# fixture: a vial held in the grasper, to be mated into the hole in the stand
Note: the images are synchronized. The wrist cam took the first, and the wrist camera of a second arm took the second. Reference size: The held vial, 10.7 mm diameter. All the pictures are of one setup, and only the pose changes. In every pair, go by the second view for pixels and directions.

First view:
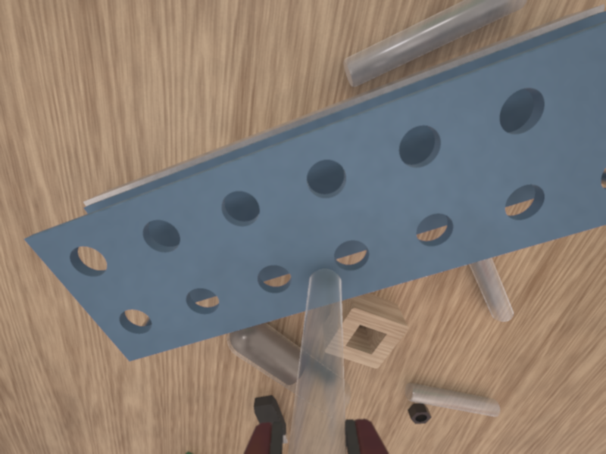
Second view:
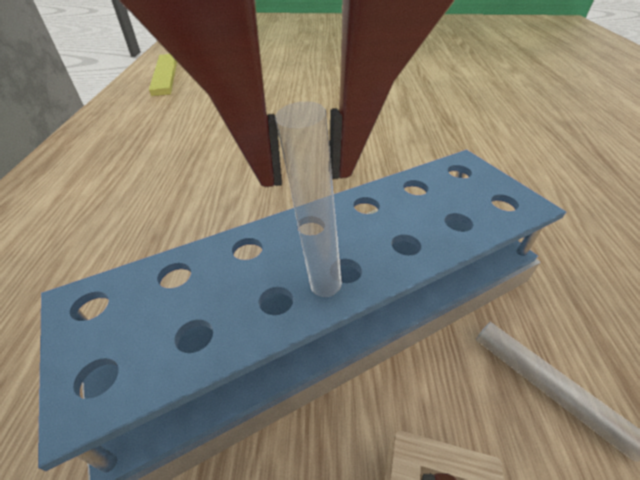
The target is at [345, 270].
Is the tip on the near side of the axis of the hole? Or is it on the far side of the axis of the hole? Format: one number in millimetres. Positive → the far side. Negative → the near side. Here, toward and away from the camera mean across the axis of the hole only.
-10
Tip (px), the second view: [326, 285]
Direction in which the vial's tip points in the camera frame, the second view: [0.10, 0.65, 0.75]

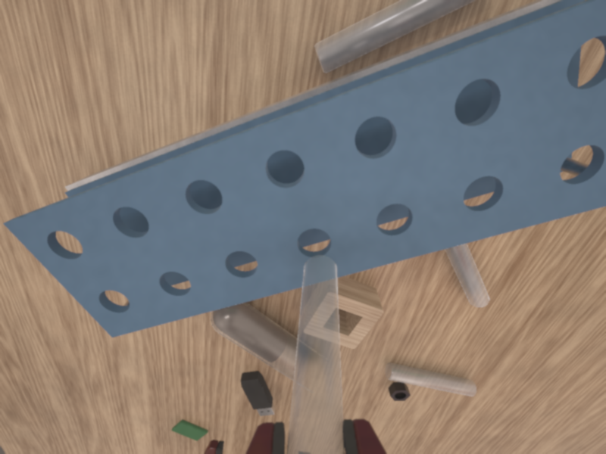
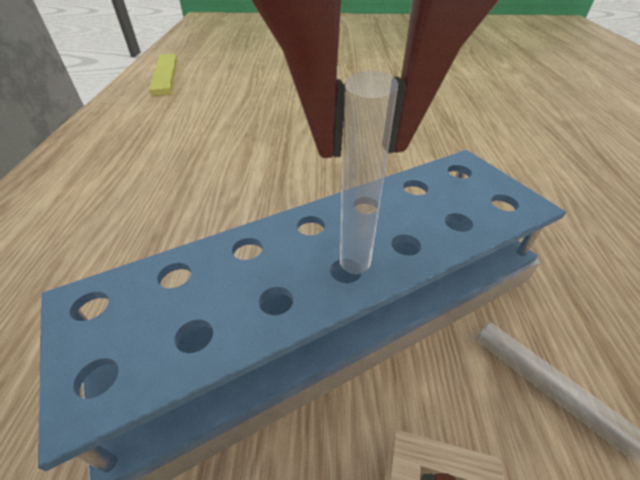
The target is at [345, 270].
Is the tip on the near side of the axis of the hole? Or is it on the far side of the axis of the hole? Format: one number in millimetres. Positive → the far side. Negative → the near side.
-3
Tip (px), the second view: [355, 262]
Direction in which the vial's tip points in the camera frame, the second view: [0.03, 0.61, 0.79]

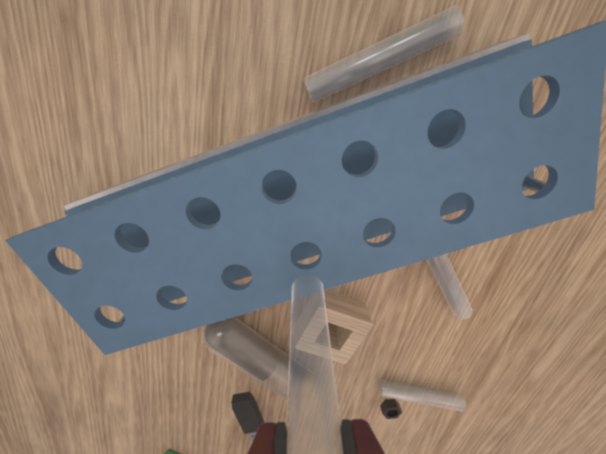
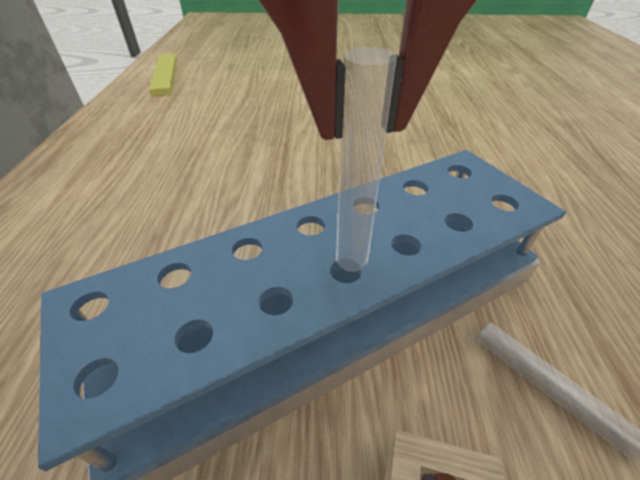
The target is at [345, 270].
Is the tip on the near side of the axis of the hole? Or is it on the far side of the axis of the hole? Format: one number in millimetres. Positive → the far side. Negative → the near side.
-5
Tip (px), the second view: [351, 260]
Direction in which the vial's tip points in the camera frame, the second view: [0.01, 0.70, 0.72]

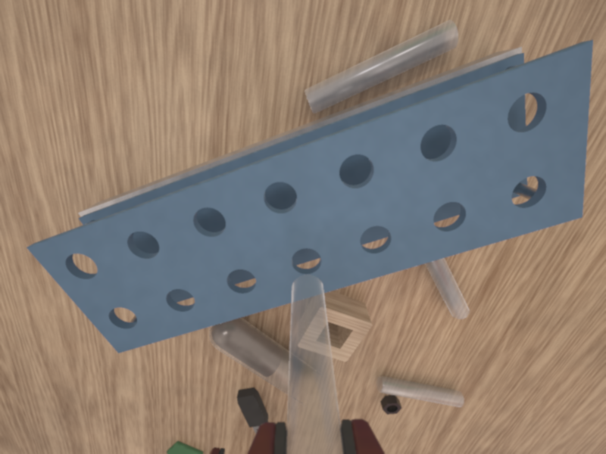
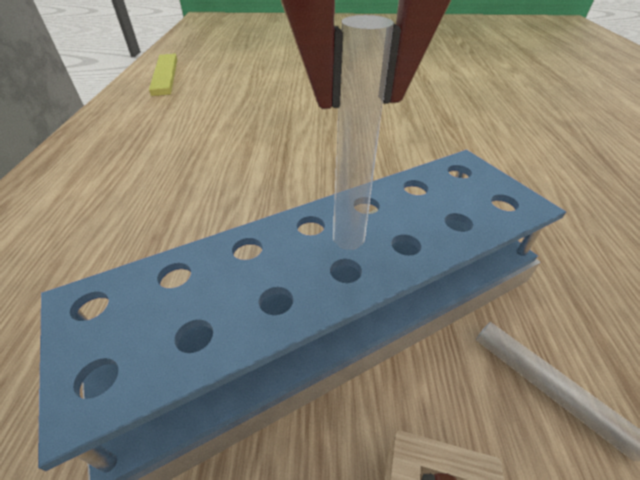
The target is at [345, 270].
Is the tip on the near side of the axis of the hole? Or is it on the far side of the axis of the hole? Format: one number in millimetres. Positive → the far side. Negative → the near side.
0
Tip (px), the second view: [348, 239]
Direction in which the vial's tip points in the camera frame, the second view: [0.00, 0.71, 0.71]

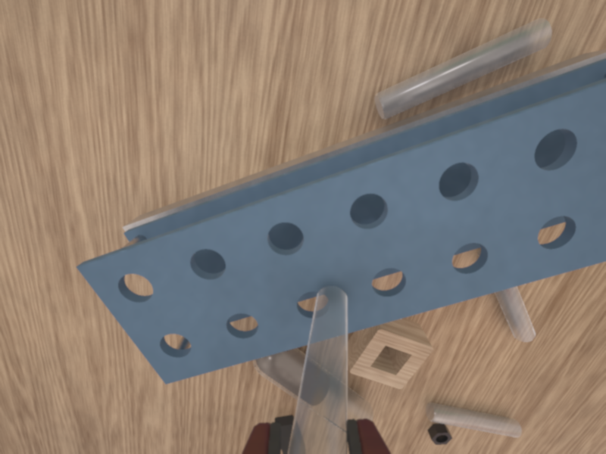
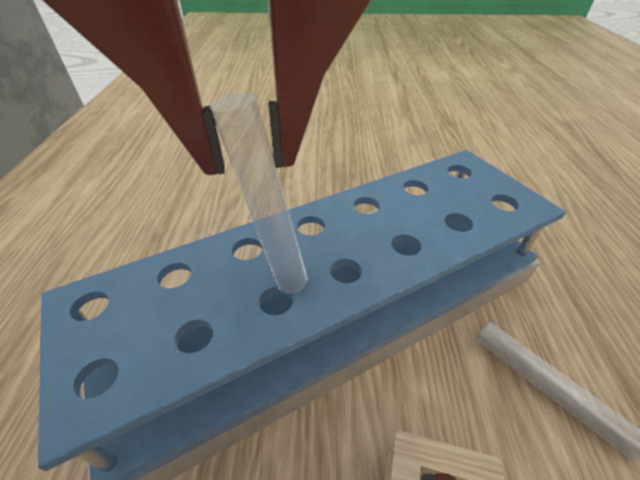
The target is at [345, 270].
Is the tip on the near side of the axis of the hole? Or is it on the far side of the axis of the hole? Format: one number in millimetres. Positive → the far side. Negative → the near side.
-8
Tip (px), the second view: [292, 282]
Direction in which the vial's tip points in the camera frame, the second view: [0.16, 0.72, 0.67]

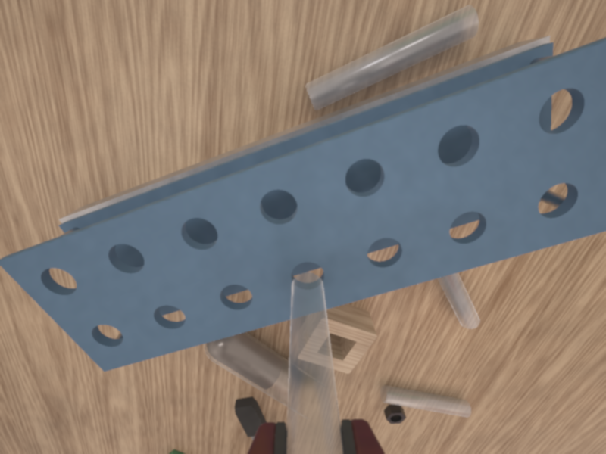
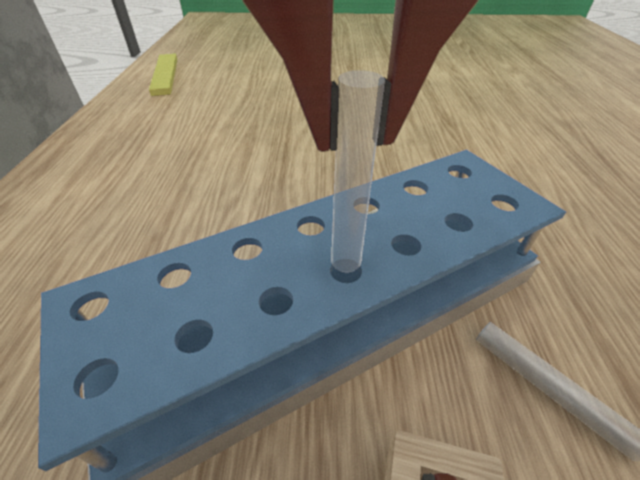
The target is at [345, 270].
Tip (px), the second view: [346, 262]
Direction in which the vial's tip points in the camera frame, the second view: [0.00, 0.71, 0.71]
